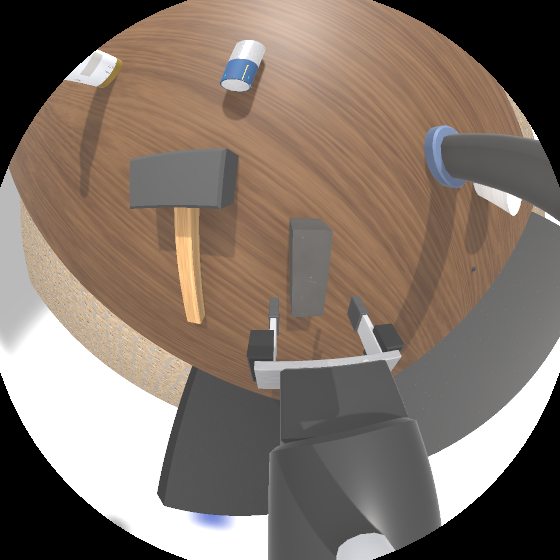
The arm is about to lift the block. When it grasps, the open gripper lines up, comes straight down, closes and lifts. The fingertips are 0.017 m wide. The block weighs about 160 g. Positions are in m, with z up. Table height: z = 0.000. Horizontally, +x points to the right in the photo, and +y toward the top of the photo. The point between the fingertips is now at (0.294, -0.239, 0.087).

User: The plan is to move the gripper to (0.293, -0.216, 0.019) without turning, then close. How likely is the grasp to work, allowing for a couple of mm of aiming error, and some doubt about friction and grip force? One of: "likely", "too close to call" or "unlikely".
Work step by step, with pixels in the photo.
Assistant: Open fingertips: (278, 250) and (332, 250)
Their height above the table: 0.019 m
Way in: clear.
The fingers overlap it by 0.035 m from their tips.
Width at the pads: 0.034 m
Once gripped, the pads press on it head-on.
Weight: about 160 g
Center of mass: (306, 266), 0.016 m horizontally from the middle of where it's gripped
The pads can hold that.
Answer: likely

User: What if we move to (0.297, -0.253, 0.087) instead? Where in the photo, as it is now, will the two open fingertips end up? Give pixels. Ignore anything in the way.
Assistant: (282, 318) and (348, 316)

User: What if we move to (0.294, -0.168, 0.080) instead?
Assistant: (279, 215) and (361, 219)

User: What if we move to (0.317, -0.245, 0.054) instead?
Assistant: (302, 290) and (357, 289)

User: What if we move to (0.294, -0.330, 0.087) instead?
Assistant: (279, 367) and (330, 365)
